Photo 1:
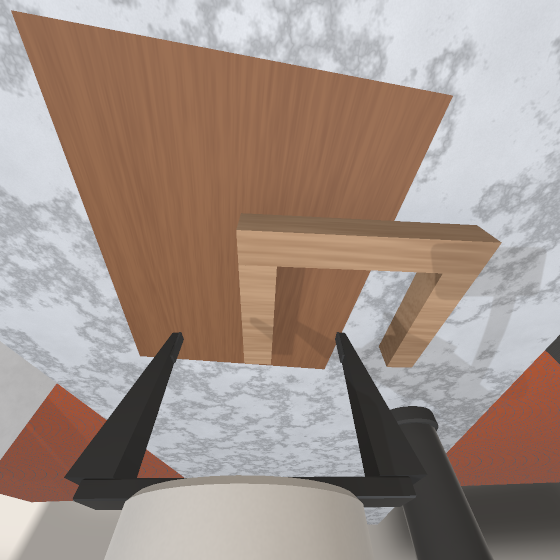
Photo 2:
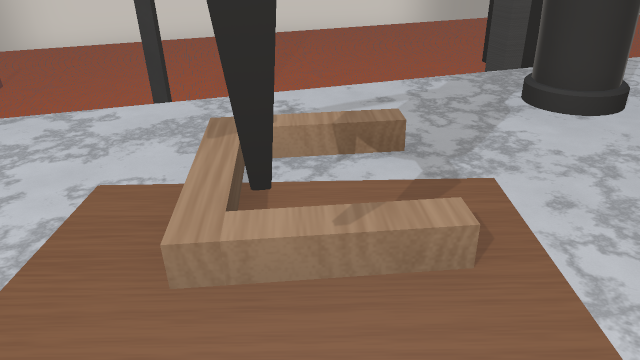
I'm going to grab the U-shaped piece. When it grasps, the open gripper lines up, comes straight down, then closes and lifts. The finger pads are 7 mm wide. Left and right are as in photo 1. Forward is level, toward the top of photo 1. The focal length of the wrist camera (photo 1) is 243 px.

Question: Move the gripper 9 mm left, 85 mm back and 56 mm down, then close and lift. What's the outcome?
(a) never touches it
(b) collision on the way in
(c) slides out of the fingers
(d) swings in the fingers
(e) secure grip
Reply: e

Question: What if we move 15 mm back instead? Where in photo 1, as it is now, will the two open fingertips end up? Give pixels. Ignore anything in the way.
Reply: (188, 350) and (332, 350)

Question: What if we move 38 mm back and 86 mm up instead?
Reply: (143, 558) and (360, 555)

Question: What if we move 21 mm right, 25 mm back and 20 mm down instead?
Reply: (228, 334) and (354, 334)

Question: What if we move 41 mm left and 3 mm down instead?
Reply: (117, 331) and (268, 331)

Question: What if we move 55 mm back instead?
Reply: (201, 382) and (325, 381)

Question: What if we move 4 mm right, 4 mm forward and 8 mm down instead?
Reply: (192, 320) and (341, 320)

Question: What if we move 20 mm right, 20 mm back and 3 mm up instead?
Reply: (219, 358) and (362, 358)

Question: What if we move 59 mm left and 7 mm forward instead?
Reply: (76, 328) and (236, 328)
